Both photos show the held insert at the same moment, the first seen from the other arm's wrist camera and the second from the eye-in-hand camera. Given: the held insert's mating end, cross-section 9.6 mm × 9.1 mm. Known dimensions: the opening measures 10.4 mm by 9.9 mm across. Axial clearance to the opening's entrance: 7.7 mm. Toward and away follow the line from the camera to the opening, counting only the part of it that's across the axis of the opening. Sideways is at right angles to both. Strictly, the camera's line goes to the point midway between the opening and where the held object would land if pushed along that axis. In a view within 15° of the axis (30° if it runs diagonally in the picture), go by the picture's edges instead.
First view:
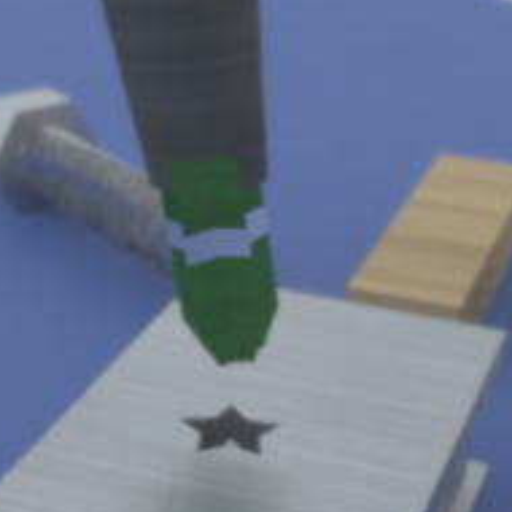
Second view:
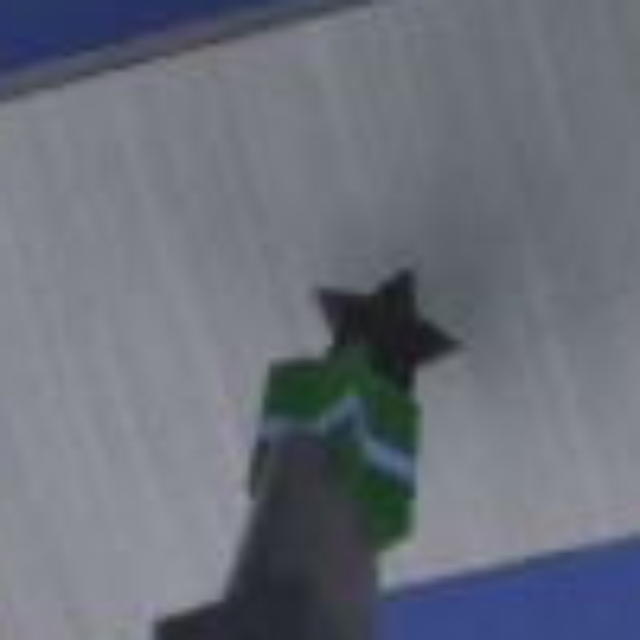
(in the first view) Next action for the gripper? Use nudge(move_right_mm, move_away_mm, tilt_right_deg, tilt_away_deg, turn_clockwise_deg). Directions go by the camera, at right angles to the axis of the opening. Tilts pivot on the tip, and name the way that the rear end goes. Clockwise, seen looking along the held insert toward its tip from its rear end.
nudge(-0.3, -1.4, 10, -1, 4)
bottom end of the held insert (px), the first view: [236, 354]
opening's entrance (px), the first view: [230, 429]
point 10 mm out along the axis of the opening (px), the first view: [234, 339]
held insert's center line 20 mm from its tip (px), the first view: [205, 162]
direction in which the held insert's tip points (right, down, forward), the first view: [0.15, 0.89, 0.43]
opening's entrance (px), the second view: [379, 341]
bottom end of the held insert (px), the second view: [342, 380]
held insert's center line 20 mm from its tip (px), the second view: [322, 527]
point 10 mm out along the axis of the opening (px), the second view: [357, 382]
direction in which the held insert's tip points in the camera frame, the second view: [0.02, -0.51, 0.86]
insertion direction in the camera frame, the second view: [0.10, -0.36, 0.93]
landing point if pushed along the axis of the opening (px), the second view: [359, 349]
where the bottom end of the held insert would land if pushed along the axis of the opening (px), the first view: [233, 422]
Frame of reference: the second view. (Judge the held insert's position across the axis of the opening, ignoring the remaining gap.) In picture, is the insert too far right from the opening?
No
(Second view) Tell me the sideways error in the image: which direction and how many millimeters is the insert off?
Left, 0.9 mm
